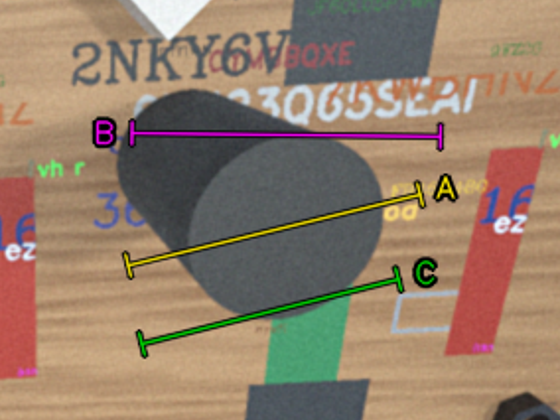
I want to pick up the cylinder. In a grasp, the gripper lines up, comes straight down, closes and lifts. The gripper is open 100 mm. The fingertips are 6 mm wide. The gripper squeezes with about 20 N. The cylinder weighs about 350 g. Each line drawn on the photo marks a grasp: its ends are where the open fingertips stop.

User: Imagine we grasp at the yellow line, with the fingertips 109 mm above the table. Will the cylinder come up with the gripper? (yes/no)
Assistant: yes
